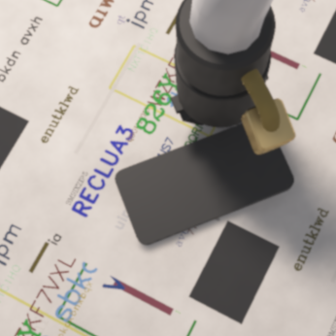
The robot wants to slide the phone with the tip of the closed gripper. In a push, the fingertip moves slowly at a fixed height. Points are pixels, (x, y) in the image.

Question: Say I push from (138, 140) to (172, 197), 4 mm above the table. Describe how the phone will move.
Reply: It slides, and turns counterclockwise by about 25° (seen from above).
